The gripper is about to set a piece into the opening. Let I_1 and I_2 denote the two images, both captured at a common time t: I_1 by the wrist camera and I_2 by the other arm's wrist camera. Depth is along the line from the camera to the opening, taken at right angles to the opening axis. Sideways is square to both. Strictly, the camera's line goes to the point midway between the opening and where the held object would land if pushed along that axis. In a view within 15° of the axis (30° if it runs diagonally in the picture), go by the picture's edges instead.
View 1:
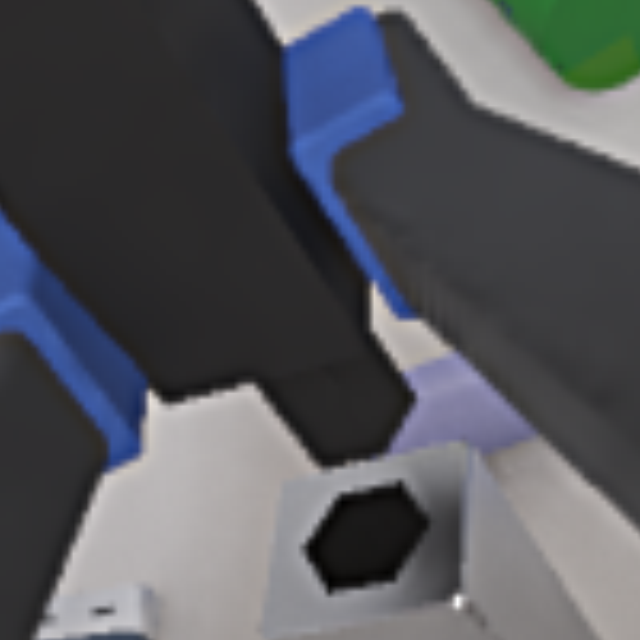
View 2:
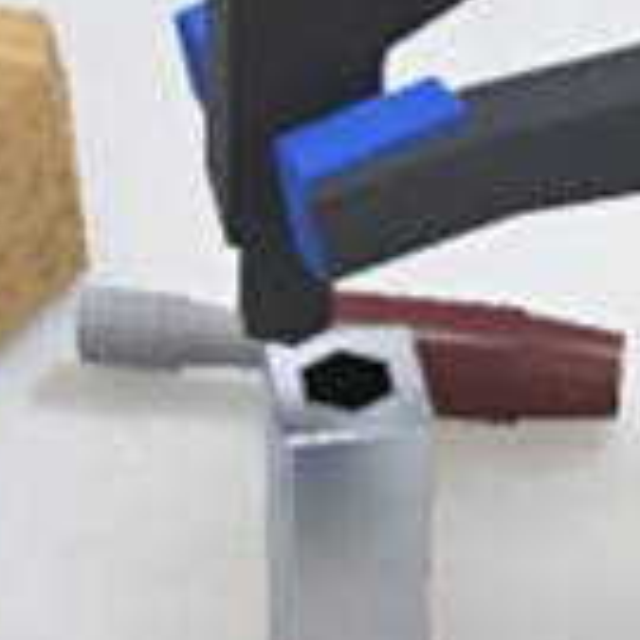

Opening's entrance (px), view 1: (365, 536)
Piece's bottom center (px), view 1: (356, 417)
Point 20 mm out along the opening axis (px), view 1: (248, 388)
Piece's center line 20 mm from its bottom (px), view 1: (241, 257)
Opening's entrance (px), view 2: (346, 380)
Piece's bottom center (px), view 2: (284, 320)
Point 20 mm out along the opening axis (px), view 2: (347, 226)
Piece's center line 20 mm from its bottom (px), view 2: (289, 159)
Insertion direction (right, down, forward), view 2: [0.01, 0.85, 0.52]
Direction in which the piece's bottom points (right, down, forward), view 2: [-0.03, 0.87, 0.50]
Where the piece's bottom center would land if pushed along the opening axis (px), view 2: (284, 374)
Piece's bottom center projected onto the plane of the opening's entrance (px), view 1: (393, 468)

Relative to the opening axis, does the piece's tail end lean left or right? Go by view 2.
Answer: Right

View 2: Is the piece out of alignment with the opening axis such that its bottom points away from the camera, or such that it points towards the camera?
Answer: Towards

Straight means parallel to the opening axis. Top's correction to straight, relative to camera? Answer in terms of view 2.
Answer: 2° toward the camera.

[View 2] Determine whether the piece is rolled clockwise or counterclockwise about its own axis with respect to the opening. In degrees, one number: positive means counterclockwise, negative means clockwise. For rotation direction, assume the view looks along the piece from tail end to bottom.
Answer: +2

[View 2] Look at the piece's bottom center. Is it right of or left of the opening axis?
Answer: Left

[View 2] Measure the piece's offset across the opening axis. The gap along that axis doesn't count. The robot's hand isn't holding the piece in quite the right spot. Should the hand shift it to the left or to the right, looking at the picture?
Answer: It should shift it to the right.
